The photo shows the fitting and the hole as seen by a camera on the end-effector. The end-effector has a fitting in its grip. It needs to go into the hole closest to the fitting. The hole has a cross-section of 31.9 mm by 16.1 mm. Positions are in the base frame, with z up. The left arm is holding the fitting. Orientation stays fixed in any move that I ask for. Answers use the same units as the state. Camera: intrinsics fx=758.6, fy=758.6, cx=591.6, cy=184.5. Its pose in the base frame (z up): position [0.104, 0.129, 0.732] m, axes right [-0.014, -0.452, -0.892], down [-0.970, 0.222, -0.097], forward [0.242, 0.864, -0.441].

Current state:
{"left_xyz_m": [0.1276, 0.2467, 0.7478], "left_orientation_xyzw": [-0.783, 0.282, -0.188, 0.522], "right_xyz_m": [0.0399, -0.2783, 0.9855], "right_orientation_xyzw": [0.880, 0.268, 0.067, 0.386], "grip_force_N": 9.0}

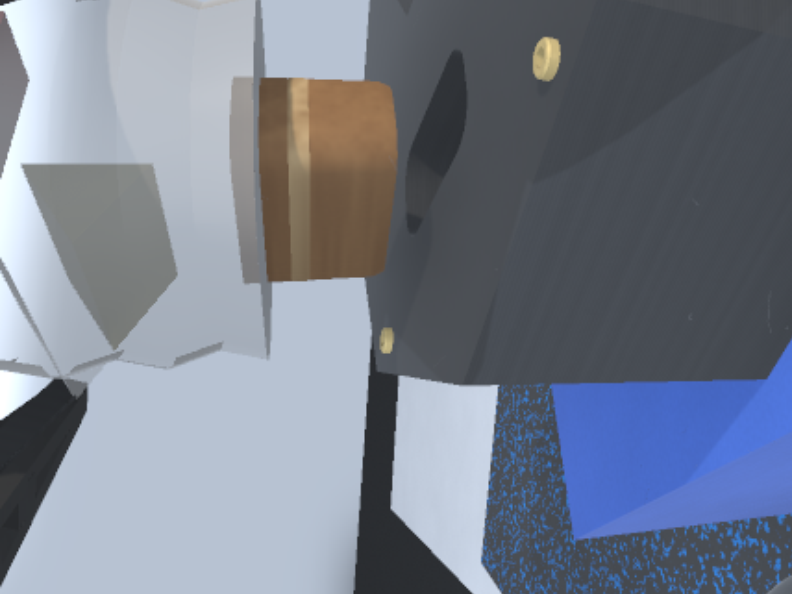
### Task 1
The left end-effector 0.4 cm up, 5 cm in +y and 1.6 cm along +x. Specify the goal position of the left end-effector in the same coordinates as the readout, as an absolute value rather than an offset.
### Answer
[0.1436, 0.2967, 0.7518]
